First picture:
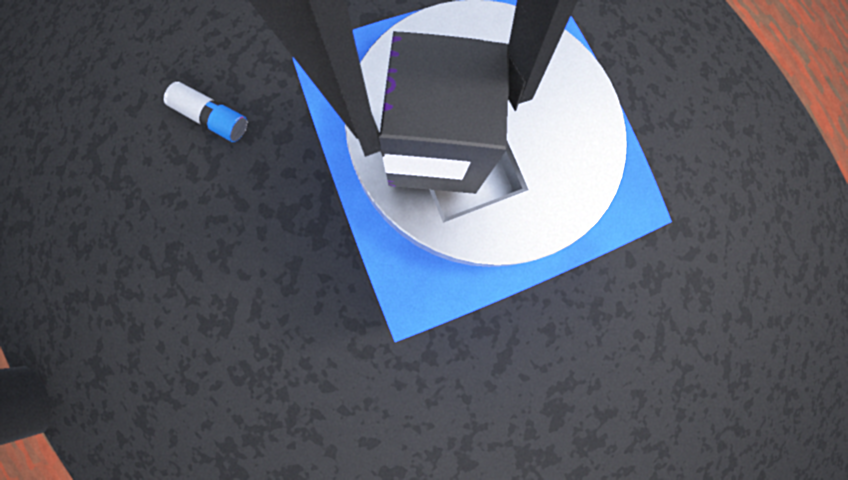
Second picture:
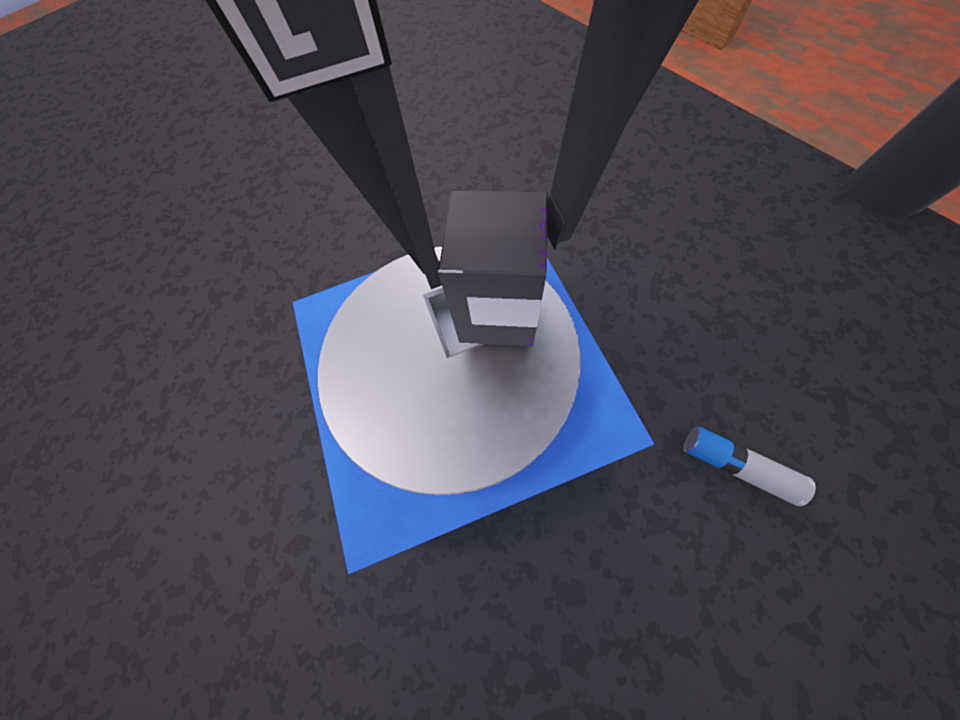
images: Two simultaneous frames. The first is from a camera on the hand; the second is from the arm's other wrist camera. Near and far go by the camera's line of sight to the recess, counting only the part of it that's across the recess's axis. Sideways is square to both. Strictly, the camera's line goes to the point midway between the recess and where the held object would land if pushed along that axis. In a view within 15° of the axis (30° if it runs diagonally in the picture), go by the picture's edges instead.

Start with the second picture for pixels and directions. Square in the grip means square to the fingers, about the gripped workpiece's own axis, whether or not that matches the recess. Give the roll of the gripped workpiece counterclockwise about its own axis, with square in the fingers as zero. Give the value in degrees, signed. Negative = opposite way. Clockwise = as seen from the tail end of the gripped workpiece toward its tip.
-26

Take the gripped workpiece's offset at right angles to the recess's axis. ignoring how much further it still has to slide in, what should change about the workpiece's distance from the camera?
make it farther

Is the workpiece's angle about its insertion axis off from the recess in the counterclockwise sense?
No.

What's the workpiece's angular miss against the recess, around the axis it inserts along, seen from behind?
26 degrees clockwise
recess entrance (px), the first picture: (469, 162)
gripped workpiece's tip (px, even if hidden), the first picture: (435, 148)
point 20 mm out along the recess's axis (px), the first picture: (477, 146)
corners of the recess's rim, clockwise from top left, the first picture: (413, 138), (490, 113), (523, 187), (445, 217)
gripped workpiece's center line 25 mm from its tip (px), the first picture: (440, 125)
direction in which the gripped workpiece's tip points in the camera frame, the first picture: [-0.04, 0.11, 0.99]
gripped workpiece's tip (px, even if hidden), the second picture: (498, 312)
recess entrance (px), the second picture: (470, 311)
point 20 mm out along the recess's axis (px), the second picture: (465, 289)
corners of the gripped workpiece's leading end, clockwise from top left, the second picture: (467, 282), (533, 284), (531, 345), (460, 342)
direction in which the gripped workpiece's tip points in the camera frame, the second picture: [0.06, 0.37, 0.93]
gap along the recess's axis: 4.8 mm
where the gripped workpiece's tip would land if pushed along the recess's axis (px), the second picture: (498, 317)
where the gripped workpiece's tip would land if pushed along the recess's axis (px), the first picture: (434, 152)
